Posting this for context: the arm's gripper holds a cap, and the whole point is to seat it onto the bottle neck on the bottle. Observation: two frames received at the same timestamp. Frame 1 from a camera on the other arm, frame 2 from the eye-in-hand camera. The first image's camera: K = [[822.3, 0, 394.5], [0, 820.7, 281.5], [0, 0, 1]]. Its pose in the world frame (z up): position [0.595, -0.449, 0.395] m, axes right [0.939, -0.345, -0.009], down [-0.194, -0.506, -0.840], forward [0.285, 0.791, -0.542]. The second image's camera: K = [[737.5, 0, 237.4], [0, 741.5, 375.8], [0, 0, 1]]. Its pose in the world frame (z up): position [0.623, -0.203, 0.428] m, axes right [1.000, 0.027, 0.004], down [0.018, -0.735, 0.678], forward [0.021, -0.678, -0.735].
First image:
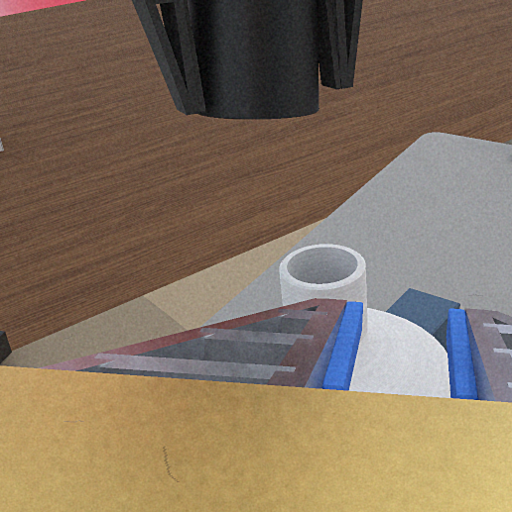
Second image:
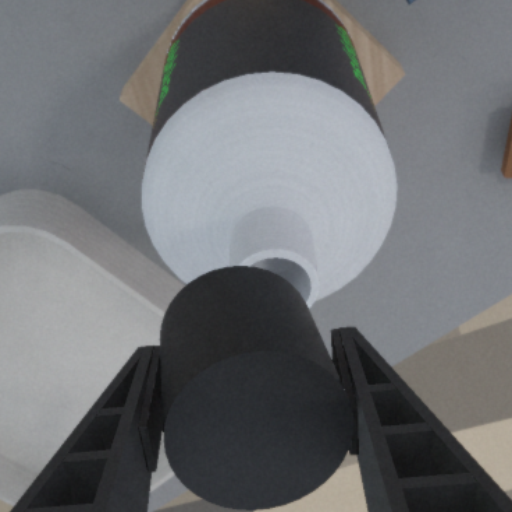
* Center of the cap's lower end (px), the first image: (257, 110)
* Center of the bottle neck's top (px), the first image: (322, 264)
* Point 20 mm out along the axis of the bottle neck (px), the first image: (317, 184)
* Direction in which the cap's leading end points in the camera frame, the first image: [-0.01, 0.94, 0.33]
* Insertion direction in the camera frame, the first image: [0.01, 0.84, 0.54]
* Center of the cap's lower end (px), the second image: (236, 337)
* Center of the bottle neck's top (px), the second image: (274, 288)
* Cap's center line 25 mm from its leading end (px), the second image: (255, 419)
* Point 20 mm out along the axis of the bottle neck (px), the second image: (278, 349)
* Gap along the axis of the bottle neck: 33 mm
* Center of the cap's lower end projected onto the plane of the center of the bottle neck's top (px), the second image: (236, 233)
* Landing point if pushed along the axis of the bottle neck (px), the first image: (271, 243)
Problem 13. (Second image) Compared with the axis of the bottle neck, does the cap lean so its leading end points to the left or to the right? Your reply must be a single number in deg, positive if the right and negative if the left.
-7
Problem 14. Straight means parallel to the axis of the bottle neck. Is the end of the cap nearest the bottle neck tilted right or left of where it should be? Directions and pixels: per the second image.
left
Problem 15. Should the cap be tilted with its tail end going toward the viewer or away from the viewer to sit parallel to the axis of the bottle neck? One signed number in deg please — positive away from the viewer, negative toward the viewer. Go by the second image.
12
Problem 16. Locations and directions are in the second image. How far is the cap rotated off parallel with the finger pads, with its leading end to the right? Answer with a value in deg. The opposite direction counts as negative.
-6
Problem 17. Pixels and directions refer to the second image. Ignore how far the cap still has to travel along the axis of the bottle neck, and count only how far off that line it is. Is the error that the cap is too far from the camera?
No
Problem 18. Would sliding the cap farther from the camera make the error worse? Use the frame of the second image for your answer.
No
